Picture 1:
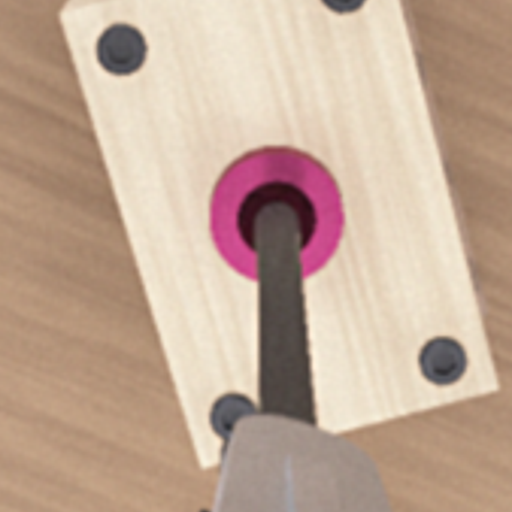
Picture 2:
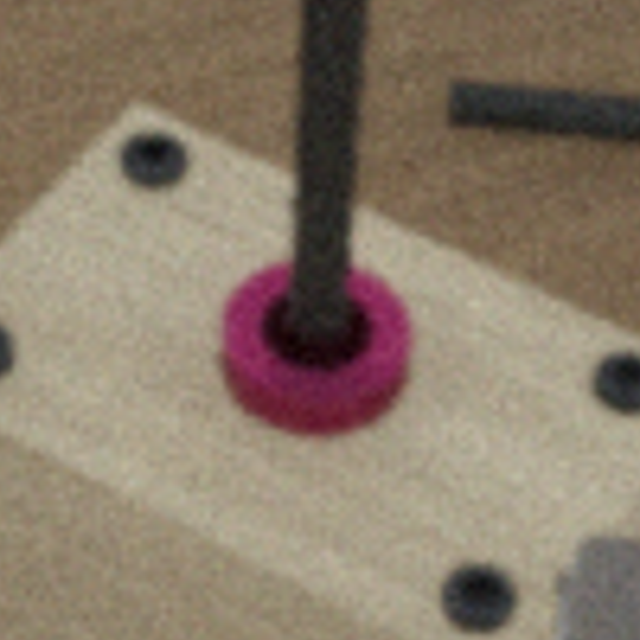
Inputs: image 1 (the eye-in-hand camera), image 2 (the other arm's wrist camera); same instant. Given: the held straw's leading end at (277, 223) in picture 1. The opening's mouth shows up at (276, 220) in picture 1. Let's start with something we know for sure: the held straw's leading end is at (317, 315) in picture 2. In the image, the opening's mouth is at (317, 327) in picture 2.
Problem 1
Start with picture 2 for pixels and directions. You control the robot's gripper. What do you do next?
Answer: It's lined up and straight, so slide it straight in.
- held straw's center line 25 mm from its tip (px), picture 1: (280, 287)
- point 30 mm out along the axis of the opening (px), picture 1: (281, 298)
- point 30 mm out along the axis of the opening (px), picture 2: (332, 38)
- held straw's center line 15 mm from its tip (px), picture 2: (325, 178)
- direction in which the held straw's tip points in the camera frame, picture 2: [-0.12, 0.57, 0.81]
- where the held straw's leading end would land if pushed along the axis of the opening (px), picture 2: (317, 327)
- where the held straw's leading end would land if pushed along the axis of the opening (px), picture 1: (276, 220)
